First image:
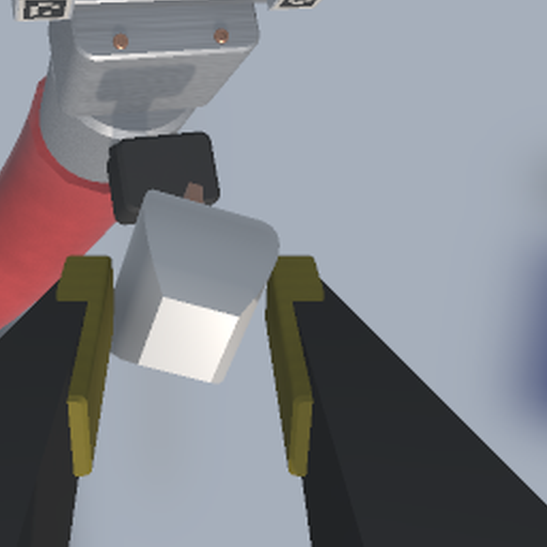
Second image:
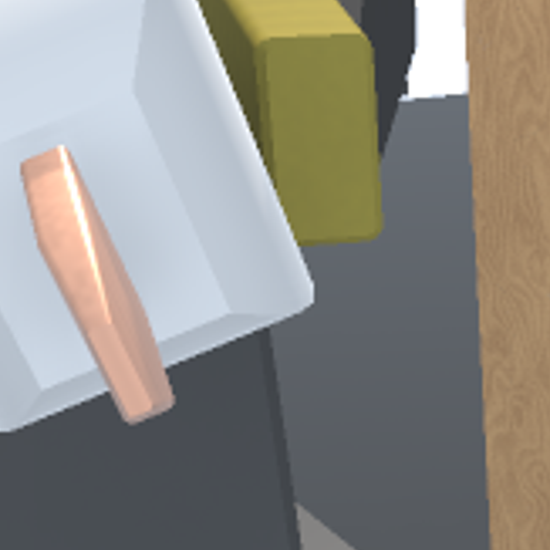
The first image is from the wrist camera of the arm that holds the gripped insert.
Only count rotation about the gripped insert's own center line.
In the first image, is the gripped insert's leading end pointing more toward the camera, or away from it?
Away
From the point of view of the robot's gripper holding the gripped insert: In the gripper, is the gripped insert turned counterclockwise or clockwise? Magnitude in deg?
Clockwise, 18°
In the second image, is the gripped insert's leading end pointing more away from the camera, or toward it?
Toward
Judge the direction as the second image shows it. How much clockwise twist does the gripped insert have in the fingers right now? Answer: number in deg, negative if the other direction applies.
-18
